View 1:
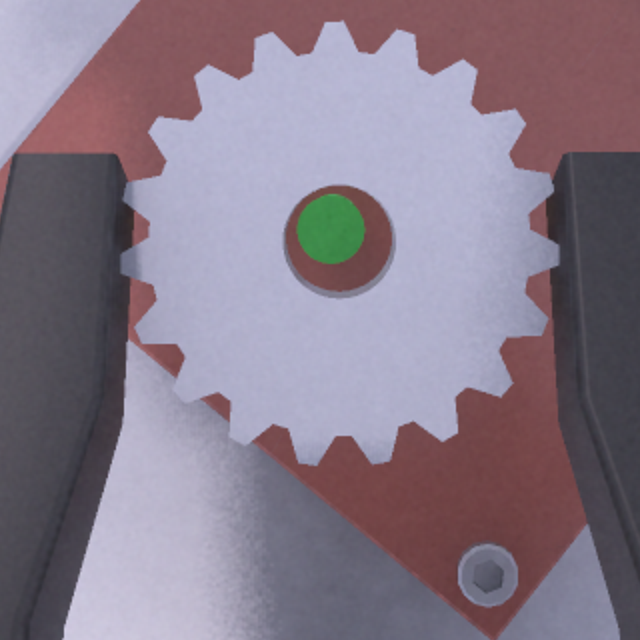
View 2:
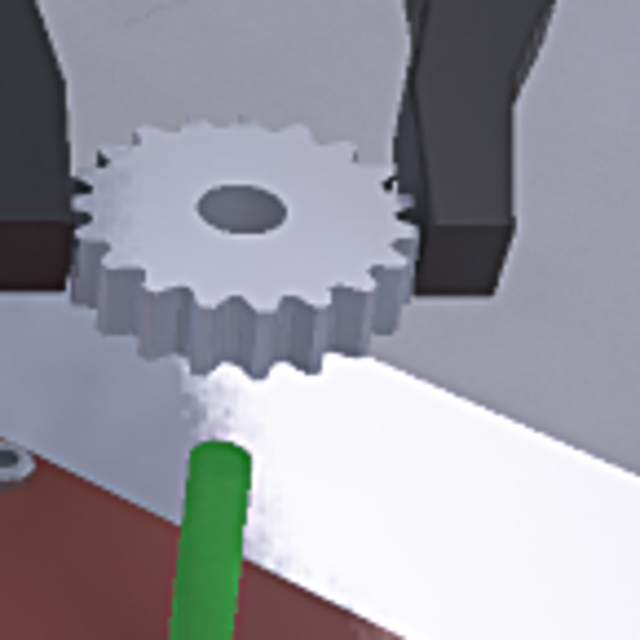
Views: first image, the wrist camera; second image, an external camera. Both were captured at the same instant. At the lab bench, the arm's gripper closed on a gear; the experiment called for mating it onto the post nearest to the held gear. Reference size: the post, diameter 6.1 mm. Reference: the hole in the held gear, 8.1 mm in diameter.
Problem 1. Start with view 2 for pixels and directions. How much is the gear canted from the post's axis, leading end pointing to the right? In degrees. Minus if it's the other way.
0

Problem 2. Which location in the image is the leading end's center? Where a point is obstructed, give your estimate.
[234, 276]

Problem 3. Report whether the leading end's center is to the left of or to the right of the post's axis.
left

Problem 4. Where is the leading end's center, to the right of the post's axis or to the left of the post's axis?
left

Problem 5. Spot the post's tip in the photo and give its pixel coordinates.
[221, 459]

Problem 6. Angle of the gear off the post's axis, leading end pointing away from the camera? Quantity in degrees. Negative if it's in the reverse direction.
0

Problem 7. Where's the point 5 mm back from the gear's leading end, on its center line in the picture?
[239, 232]

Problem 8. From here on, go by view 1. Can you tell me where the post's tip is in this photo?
[330, 229]

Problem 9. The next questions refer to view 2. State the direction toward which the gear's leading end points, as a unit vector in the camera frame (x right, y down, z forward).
[0.05, 0.81, 0.58]

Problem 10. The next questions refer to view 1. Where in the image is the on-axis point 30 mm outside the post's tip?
[328, 241]

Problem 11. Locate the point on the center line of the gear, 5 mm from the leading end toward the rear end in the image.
[339, 240]

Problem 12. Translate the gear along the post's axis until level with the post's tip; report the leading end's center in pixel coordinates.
[339, 230]

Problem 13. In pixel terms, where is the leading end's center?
[339, 238]

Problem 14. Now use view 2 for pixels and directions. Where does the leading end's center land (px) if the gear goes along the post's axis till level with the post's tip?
[213, 459]
